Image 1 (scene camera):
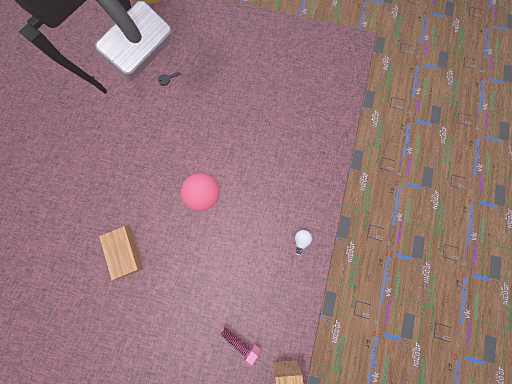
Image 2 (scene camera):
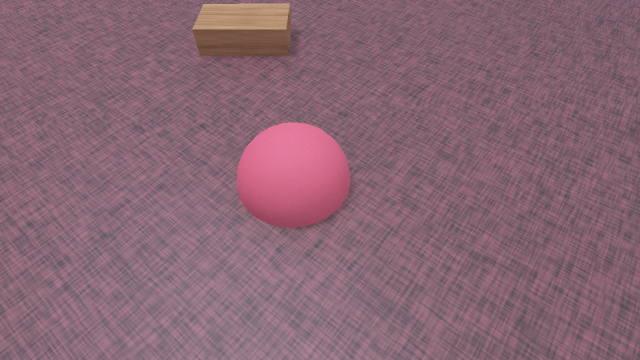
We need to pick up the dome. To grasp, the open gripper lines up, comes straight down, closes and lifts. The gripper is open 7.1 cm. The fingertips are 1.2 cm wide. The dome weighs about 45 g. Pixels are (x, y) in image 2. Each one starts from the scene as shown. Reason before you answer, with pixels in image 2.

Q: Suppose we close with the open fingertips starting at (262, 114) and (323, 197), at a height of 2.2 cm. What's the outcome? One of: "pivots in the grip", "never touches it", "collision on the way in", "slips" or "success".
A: Way in: clear.
The fingers overlap it by 1.1 cm from their tips.
They meet a corner or a slope.
That's too steep for friction to hold.
Answer: slips

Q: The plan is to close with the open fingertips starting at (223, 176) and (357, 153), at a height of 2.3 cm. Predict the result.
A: Way in: clear.
The fingers overlap it by 1.0 cm from their tips.
They meet a corner or a slope.
That's too steep for friction to hold.
Answer: It slips out of the fingers as they lift.
